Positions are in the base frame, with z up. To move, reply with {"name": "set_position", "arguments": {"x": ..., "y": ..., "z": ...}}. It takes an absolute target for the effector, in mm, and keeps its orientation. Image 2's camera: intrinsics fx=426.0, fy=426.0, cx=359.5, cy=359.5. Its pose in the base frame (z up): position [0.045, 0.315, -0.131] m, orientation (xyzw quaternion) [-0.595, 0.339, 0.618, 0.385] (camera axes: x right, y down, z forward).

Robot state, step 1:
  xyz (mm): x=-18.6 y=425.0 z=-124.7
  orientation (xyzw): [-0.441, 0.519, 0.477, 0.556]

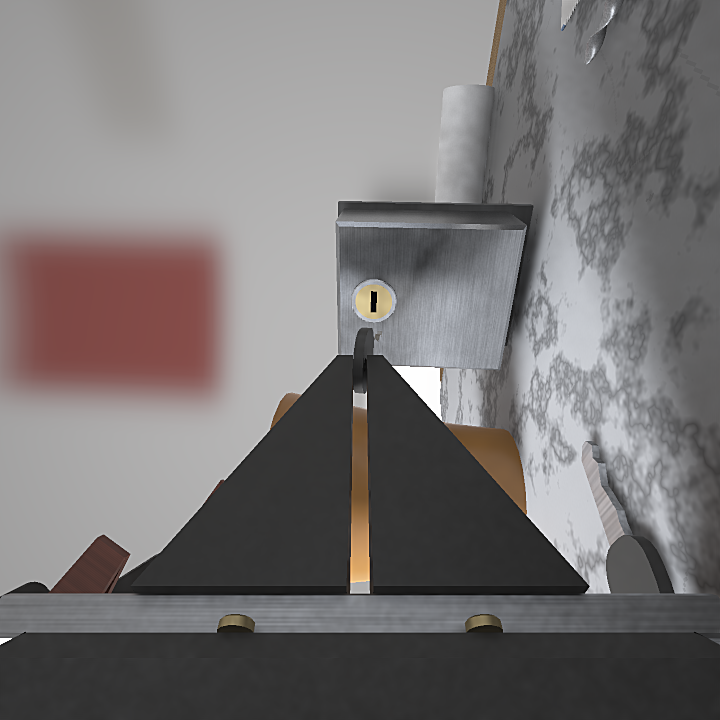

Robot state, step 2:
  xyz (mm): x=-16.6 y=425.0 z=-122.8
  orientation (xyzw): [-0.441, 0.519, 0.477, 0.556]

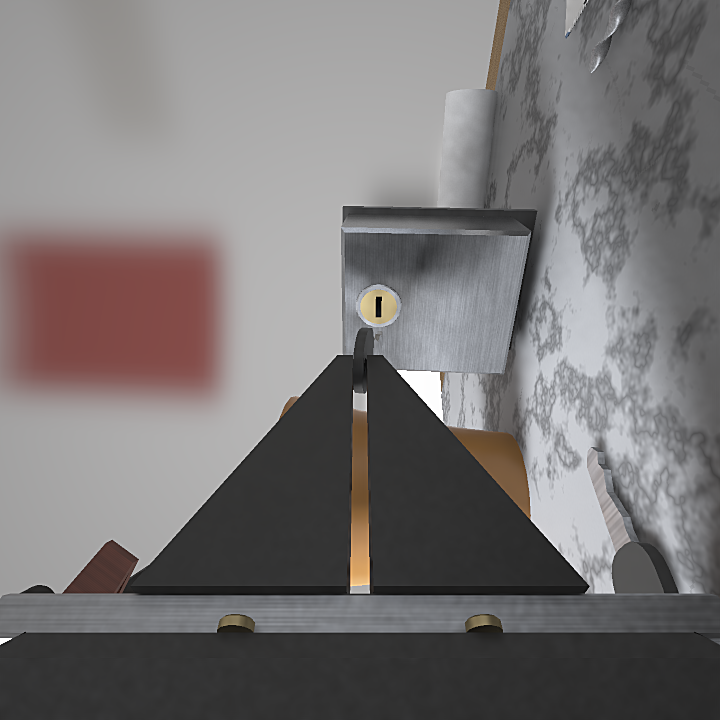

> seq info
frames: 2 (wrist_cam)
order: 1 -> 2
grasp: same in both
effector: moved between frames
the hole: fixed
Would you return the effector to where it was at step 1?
{"name": "set_position", "arguments": {"x": -18.6, "y": 425.0, "z": -124.7}}
